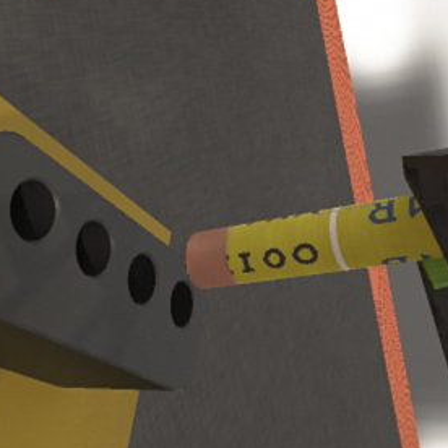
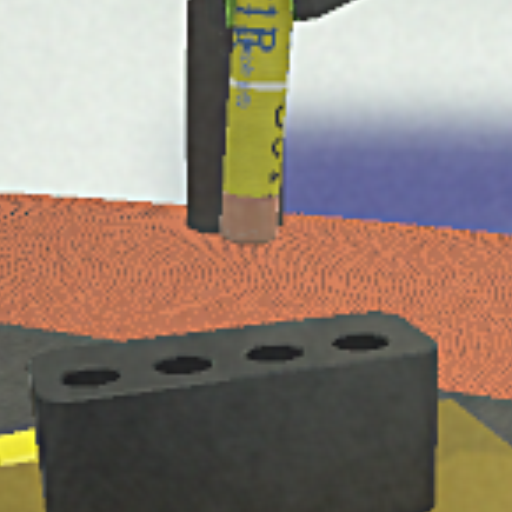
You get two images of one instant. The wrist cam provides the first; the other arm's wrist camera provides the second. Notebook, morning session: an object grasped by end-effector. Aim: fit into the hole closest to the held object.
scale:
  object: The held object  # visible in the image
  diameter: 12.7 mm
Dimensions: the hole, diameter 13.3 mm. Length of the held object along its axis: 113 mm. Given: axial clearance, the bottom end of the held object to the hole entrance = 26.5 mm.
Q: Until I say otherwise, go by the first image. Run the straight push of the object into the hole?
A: No. Swing the object's rear end 4 deg toward the bottom of the picture and 3 deg further from the camera, pivoting on its leading end. Shift the object 4.5 mm toward the top of the picture and 2.7 mm nearer to the camera. Then slide it straight in.

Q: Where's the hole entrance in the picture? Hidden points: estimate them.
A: (95, 248)

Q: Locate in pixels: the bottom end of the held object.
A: (197, 260)

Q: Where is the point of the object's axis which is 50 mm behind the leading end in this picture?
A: (413, 227)

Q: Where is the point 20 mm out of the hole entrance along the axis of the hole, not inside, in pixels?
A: (166, 242)

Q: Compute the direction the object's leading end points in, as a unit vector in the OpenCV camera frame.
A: [-0.89, 0.22, 0.40]

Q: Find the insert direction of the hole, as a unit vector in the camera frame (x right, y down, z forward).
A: [-0.92, 0.14, 0.37]

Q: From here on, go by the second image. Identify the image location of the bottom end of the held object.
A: (248, 239)

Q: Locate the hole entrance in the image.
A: (273, 351)

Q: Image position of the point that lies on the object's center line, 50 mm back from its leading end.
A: (264, 17)

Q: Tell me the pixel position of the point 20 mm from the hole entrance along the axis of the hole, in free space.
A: (270, 268)

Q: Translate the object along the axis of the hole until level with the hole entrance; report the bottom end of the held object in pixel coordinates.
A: (252, 350)

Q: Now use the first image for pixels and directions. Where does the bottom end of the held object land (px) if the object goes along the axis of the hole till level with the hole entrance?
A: (103, 266)
